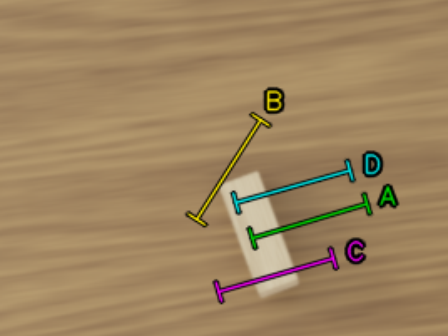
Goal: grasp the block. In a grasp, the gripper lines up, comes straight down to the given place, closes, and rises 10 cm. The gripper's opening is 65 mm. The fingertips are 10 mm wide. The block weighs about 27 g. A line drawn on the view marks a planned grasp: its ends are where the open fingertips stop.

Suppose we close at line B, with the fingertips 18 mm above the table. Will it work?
No.
